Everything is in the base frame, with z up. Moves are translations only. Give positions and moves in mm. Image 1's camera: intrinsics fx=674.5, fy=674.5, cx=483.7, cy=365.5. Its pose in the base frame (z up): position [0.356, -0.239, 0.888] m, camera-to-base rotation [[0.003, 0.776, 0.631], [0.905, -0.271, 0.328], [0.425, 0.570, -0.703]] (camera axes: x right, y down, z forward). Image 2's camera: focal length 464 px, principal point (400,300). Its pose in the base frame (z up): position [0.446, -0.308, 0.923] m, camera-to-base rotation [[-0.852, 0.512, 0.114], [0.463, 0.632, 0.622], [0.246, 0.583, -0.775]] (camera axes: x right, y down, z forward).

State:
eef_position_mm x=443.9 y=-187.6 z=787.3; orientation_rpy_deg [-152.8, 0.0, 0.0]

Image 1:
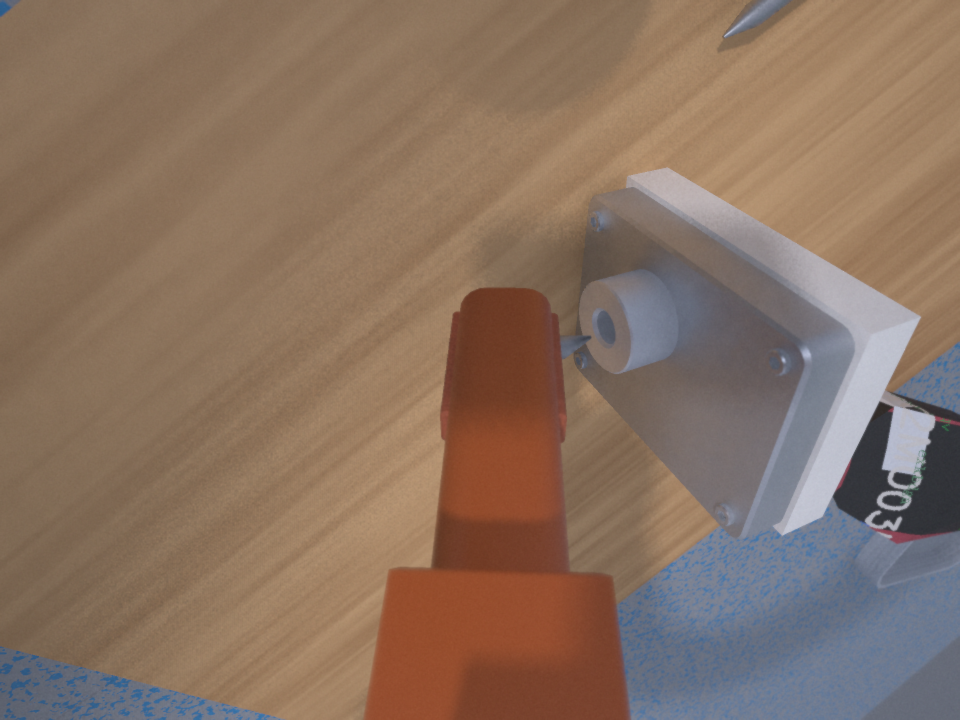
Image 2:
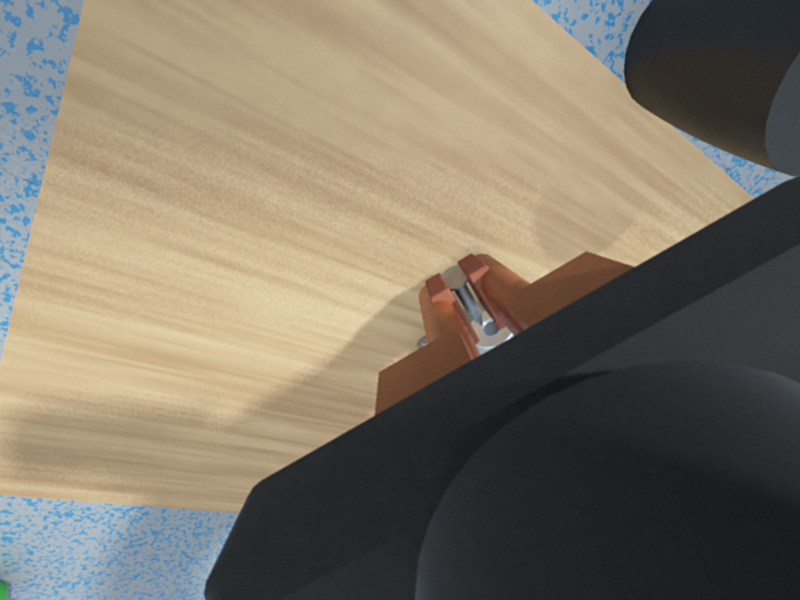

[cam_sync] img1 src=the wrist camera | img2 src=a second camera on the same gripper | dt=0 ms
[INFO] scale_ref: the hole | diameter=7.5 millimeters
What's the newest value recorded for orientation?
[-152.8, 0.0, 0.0]
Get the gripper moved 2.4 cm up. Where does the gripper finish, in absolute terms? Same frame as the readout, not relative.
x=443.9 y=-187.6 z=811.3
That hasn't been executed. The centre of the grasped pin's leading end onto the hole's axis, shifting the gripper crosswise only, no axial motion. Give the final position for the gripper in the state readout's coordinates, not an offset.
x=441.1 y=-187.6 z=788.9
